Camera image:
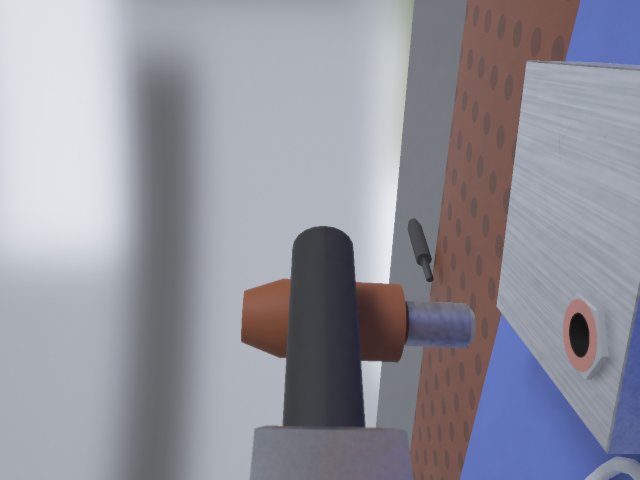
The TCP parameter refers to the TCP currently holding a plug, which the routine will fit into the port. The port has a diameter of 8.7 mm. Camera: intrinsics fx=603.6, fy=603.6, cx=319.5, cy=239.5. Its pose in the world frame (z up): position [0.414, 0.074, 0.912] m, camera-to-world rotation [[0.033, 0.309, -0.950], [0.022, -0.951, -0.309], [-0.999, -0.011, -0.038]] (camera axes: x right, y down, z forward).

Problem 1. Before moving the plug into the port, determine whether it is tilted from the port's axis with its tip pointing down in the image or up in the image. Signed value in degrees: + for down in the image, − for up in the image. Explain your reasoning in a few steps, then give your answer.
Tip at (470, 325)
30 mm back along its center line: (312, 319)
If it were straight, that would be at (311, 325)
The difference has a component of 5.8 px up in the image
At about 5.43 px/mm, that's 5.8 / 5.43 = 1.1 mm
Its back end leans asin(1.1 / 30) = 2° that way, so its tip points down in the image
Answer: 2
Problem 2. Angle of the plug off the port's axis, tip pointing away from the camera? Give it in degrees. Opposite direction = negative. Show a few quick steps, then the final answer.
If it were straight, the plug would be seen about 74° from end-on
It's seen about 71° from end-on
Its back end leans 74 - 71 = 3° towards the camera, so its tip points away from the camera
Answer: 3
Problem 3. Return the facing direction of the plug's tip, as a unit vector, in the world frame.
[-0.02, -0.05, -1.00]
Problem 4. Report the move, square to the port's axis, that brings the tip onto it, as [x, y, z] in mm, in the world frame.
[-2.4, -3.0, 0.0]
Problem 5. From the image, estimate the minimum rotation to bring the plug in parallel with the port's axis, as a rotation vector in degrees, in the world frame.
[3, -1, 0]
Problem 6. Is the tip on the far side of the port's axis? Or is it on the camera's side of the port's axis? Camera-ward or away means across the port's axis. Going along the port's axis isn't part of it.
camera's side
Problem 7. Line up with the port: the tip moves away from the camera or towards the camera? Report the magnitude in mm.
3.4 mm away
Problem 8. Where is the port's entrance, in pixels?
(579, 335)
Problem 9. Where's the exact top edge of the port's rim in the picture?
(577, 312)
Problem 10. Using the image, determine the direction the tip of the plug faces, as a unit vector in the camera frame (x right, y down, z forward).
[1.00, 0.05, 0.07]
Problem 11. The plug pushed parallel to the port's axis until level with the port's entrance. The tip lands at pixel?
(587, 326)
